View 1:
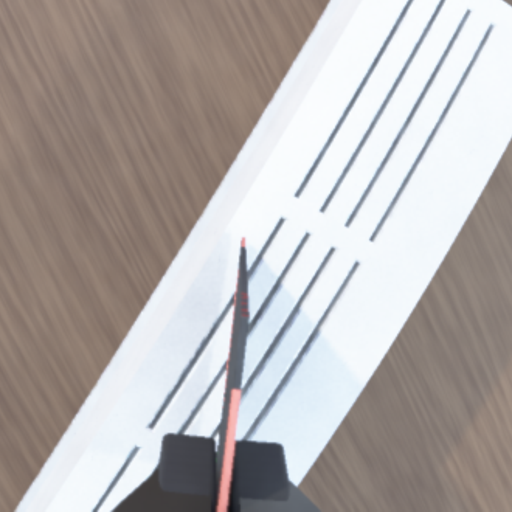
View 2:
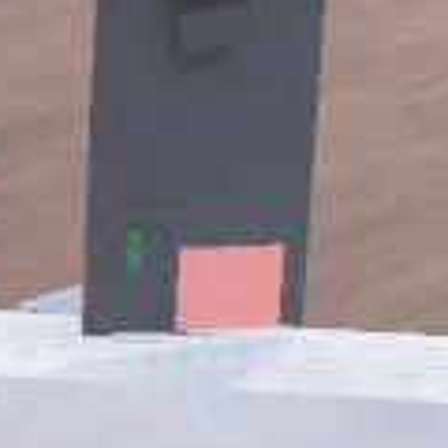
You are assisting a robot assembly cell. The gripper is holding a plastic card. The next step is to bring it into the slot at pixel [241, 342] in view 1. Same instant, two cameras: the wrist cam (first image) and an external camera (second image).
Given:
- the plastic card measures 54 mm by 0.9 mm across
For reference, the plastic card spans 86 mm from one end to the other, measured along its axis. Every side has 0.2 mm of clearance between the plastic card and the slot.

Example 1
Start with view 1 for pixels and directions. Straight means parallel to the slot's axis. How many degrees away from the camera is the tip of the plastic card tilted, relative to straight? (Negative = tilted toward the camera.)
3.8°
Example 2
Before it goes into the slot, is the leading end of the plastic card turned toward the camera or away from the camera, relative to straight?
away
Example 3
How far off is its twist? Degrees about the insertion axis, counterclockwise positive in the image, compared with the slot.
+25.1
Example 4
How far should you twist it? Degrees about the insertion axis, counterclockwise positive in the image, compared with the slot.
-25.1
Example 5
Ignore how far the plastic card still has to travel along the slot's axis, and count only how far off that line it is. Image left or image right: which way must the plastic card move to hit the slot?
Image right
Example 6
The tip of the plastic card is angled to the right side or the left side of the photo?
It is angled to the right side.
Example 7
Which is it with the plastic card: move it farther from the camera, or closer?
Move it closer to the camera, 3 mm.
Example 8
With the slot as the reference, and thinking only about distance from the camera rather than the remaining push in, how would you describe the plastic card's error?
Further from the camera than the target
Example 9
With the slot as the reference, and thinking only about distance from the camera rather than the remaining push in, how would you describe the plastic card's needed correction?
Closer to the camera
